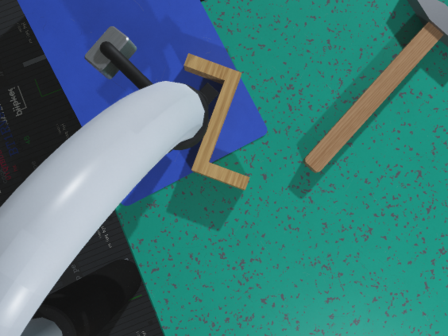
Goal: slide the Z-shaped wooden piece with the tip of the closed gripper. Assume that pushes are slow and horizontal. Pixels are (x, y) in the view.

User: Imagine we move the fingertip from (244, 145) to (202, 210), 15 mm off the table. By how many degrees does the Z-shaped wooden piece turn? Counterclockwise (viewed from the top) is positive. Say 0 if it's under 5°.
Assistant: -24
